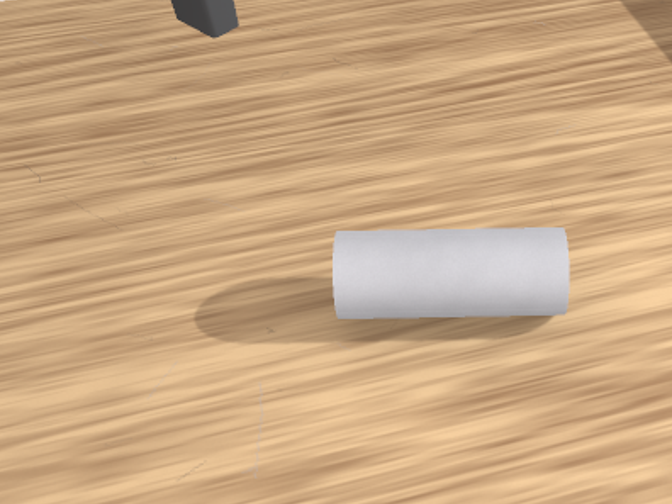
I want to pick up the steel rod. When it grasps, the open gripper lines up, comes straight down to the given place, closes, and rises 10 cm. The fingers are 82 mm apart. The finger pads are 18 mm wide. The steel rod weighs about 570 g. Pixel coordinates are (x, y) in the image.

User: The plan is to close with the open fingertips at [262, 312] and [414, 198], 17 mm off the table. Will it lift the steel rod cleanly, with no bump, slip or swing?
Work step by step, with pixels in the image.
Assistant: Way in: clear.
The fingers overlap it by 17 mm from their tips.
They meet a corner or a slope.
That's too steep for friction to hold.
Answer: No.
